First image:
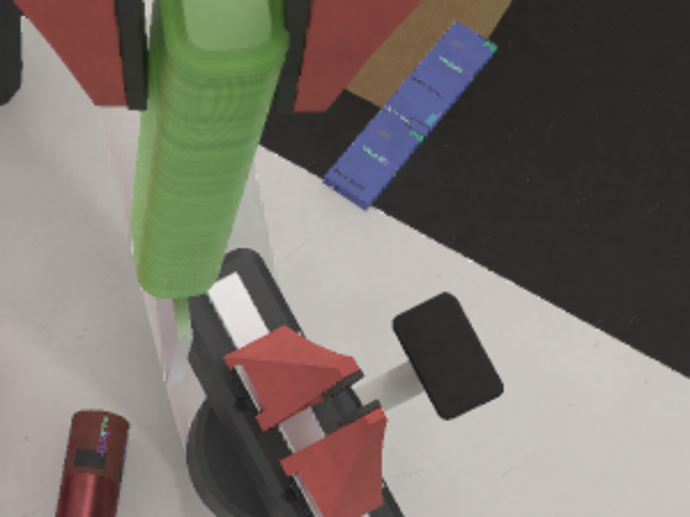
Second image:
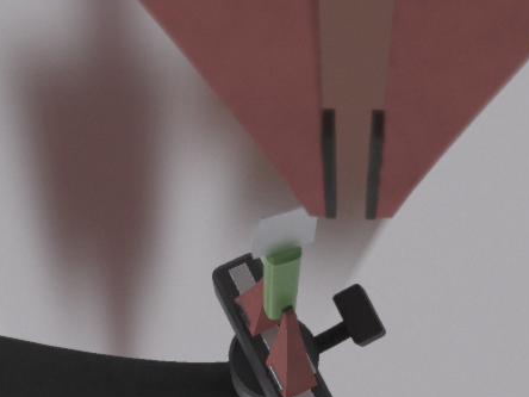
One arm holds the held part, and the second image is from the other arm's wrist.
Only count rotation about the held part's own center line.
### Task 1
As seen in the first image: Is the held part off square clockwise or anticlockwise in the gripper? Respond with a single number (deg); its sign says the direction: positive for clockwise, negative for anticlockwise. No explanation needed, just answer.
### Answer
-9

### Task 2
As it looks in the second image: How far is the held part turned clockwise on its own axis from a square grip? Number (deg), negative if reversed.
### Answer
9

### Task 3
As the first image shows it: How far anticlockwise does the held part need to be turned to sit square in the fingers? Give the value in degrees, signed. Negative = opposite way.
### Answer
-9

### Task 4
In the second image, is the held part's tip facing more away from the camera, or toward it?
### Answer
Toward

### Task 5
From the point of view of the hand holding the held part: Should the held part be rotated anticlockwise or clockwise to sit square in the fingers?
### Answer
Clockwise
